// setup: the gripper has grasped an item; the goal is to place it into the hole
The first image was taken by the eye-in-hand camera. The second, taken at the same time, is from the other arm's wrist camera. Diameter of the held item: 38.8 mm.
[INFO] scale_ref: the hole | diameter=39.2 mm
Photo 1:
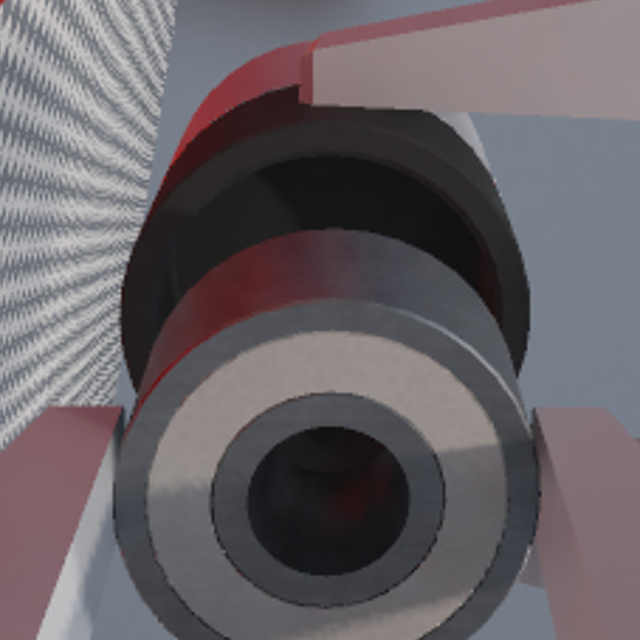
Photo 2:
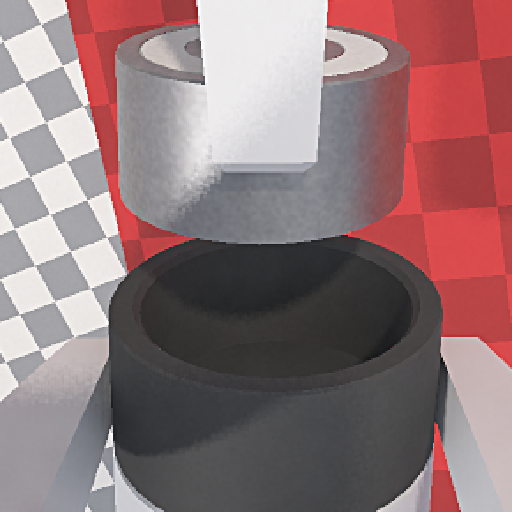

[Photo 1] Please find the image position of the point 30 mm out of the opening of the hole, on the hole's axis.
[323, 442]

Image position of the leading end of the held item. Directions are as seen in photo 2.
[263, 183]

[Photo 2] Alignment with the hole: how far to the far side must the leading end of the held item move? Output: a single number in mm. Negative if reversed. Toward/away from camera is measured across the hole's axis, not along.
0.6

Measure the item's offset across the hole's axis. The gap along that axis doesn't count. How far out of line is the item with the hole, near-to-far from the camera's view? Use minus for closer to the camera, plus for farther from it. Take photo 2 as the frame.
-0.6 mm

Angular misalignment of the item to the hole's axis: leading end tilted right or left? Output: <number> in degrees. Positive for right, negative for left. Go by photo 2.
0

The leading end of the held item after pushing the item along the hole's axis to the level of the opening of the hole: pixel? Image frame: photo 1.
[332, 339]

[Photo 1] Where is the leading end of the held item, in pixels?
[330, 406]

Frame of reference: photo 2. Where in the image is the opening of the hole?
[278, 295]

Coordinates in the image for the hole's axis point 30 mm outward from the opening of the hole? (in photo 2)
[281, 96]

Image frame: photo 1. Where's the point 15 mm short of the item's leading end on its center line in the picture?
[329, 478]

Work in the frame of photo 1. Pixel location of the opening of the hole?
[327, 320]

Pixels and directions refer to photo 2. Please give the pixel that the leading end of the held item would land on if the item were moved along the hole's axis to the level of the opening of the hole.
[262, 297]

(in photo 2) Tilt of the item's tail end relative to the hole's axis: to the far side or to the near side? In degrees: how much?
0°

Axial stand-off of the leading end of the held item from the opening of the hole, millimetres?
17.6 mm

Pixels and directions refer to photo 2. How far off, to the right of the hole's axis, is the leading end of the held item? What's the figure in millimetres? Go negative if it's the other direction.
-2.3

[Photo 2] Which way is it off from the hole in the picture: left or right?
Left

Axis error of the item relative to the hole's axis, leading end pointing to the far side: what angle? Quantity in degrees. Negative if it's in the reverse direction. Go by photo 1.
0
